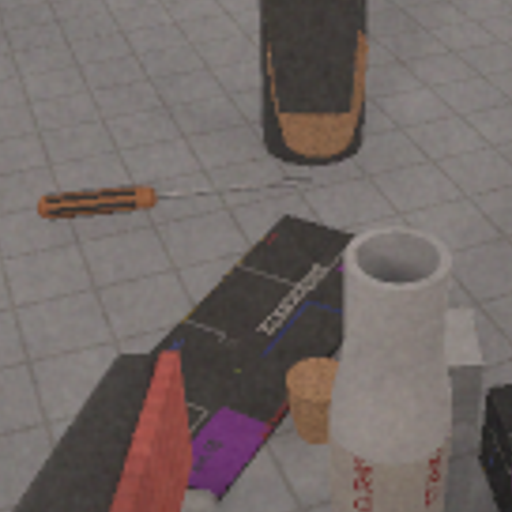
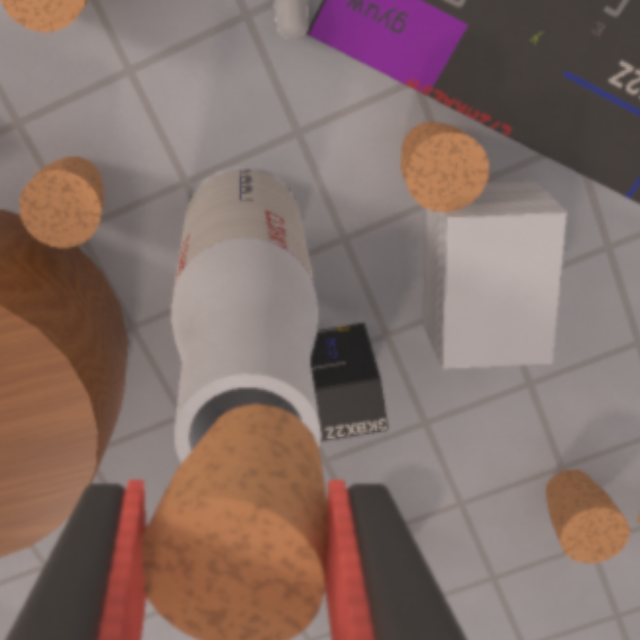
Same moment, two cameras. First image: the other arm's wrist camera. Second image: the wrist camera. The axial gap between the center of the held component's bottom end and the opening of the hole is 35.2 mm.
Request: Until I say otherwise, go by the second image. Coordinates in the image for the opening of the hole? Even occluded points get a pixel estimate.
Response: [247, 438]

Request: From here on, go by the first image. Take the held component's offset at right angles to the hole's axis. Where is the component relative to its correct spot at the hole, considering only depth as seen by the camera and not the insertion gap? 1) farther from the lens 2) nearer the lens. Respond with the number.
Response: 1

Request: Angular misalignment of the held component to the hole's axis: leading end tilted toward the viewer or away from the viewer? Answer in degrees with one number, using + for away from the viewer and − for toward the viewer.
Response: 11

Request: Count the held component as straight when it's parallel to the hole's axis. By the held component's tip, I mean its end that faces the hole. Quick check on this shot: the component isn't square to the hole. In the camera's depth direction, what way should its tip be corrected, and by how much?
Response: Toward the camera, 11°

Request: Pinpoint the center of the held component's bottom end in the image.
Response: [318, 133]

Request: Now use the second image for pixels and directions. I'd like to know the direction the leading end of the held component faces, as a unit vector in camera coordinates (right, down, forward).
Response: [0.18, -0.40, 0.90]

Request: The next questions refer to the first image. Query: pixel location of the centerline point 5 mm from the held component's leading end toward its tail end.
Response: [318, 117]

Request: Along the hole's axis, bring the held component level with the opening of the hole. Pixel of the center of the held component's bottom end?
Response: [318, 252]

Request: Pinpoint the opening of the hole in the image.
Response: [397, 257]

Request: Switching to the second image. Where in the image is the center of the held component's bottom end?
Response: [262, 454]

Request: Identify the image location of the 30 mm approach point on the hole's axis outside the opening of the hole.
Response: [249, 543]

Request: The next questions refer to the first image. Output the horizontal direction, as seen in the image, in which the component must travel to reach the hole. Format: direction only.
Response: right

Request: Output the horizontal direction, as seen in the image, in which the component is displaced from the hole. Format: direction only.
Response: left

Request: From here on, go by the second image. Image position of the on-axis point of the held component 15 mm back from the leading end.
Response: [244, 520]

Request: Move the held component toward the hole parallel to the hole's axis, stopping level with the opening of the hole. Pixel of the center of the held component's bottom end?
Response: [257, 342]

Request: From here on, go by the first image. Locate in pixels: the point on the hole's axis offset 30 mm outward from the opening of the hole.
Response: [401, 157]

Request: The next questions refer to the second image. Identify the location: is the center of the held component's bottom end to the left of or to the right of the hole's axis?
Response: right
